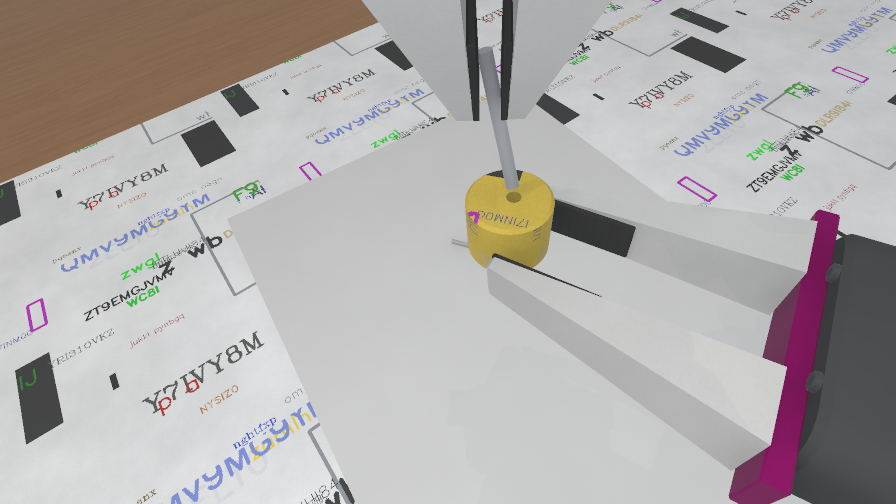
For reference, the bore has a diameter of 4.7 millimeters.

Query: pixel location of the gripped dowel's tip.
[512, 185]

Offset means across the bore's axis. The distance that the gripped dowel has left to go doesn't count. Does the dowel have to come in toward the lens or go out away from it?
in

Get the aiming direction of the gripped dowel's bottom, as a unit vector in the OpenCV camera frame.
[0.25, 0.70, 0.67]

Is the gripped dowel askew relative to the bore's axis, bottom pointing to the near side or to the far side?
near side

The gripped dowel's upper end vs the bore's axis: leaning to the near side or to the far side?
far side

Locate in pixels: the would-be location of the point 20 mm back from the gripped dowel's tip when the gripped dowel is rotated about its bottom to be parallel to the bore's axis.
[514, 132]

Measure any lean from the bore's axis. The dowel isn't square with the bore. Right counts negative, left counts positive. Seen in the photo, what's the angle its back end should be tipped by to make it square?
-11°

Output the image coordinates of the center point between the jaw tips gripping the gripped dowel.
[490, 95]

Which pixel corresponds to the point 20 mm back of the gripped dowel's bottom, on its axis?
[500, 128]

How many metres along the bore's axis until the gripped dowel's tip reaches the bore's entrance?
0.0029 m

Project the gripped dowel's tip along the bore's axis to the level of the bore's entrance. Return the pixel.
[512, 192]

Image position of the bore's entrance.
[513, 197]

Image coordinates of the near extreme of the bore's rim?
[513, 202]

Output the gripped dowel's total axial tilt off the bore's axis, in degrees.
13°
